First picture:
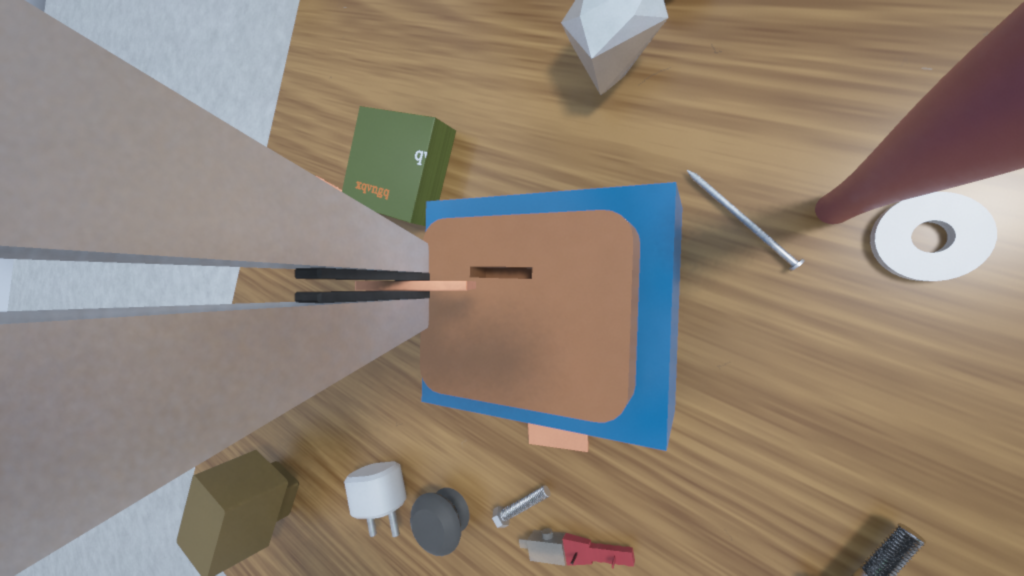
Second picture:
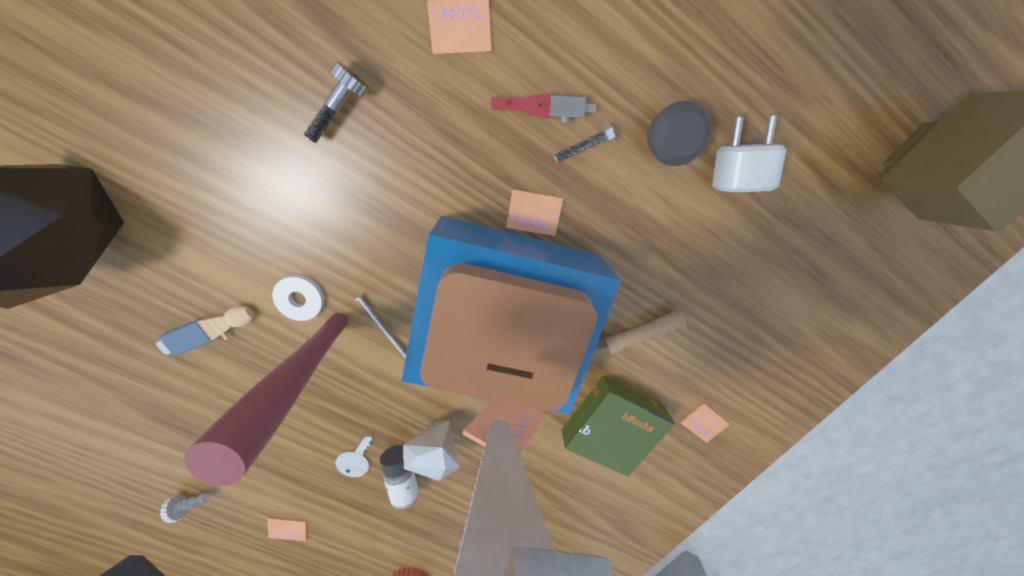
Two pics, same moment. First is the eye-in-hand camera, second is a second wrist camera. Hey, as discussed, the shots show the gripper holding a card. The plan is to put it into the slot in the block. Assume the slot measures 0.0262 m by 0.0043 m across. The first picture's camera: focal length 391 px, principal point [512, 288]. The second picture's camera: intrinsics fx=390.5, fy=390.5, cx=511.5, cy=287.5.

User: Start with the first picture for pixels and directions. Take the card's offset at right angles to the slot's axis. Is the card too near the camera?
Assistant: No
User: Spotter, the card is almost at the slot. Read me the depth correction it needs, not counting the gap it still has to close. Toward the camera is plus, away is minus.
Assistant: +3.3 mm
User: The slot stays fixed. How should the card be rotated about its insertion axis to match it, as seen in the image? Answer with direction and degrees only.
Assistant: clockwise 2 degrees
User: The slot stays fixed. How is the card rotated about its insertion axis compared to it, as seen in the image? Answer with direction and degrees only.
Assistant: counterclockwise 2 degrees
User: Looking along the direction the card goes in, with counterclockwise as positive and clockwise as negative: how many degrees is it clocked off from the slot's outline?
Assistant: 2°
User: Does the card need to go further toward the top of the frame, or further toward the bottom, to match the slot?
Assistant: Further toward the top
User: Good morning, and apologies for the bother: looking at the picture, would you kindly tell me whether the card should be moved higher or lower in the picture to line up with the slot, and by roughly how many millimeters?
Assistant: Higher, by 4.9 mm
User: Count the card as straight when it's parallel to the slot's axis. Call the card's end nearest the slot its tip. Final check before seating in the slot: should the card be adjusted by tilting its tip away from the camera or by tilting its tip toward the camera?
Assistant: It should be adjusted by tilting its tip 28° toward the camera.
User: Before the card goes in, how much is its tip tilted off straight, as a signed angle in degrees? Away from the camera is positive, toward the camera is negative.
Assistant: +28°
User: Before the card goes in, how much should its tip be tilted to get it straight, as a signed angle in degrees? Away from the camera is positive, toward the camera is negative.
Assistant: -28°
